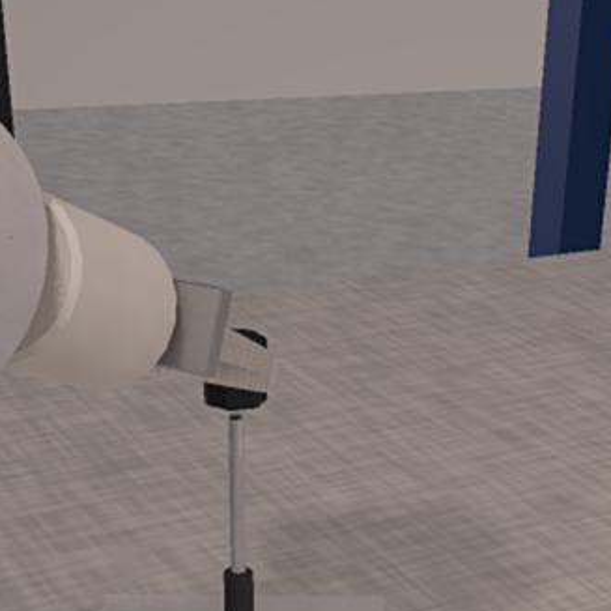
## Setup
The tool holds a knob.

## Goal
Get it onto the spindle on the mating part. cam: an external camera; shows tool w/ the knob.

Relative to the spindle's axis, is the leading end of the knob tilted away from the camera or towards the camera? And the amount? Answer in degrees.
0 deg

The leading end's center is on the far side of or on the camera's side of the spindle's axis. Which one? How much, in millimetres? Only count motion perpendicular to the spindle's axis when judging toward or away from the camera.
0.0 mm

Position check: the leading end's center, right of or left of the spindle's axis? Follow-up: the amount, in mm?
0.0 mm
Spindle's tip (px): [235, 415]
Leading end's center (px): [234, 399]
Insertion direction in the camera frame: [-0.07, 0.87, 0.49]
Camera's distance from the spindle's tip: 50.3 cm
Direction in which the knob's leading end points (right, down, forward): [-0.07, 0.87, 0.49]
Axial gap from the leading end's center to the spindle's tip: 5.7 mm
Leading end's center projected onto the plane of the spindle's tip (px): [235, 415]
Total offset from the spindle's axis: 0.0 mm
